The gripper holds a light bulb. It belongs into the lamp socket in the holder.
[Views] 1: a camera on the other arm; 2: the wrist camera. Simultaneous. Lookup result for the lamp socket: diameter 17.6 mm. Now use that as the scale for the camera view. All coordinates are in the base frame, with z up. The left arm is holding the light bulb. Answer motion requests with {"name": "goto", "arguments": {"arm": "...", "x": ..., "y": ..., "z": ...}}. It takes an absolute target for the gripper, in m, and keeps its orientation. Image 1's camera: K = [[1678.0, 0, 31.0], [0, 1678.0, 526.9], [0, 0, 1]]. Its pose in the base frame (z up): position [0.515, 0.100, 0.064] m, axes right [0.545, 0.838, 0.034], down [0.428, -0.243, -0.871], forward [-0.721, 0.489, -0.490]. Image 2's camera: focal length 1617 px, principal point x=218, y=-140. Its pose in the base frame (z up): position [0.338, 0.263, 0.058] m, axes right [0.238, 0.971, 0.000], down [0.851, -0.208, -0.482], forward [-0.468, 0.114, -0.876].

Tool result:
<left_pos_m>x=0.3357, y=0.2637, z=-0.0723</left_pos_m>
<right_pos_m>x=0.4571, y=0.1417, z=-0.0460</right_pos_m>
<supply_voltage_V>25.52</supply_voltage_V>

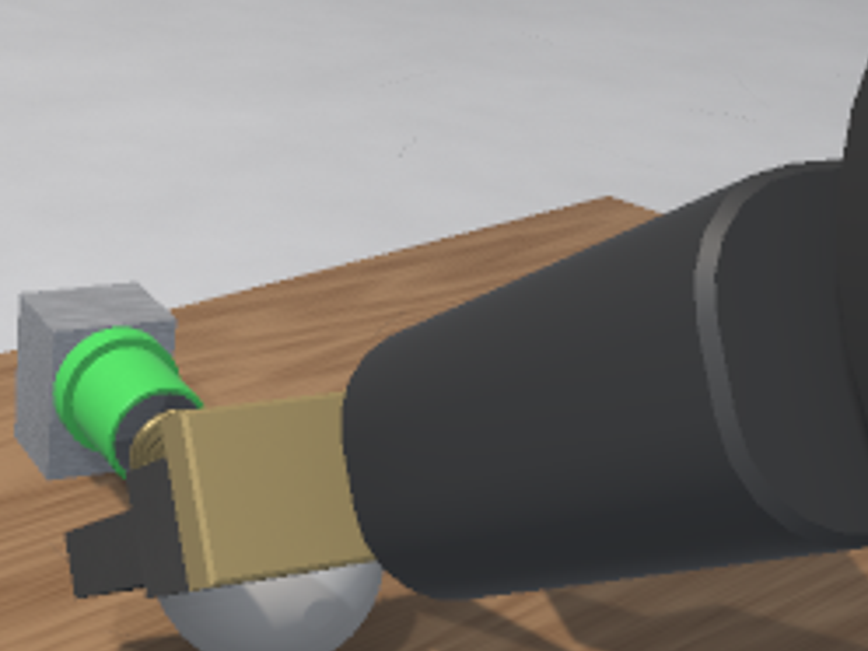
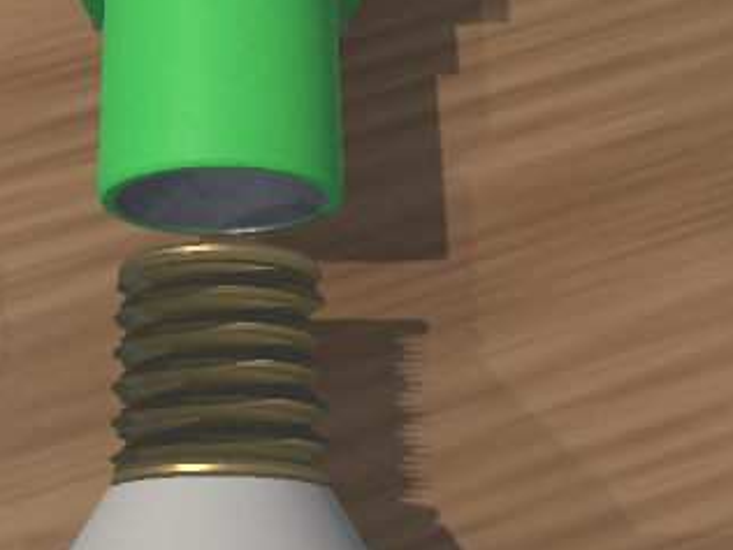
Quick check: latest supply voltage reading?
25.52 V
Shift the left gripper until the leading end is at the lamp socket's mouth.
{"name": "goto", "arguments": {"arm": "left", "x": 0.3306, "y": 0.2650, "z": -0.0724}}
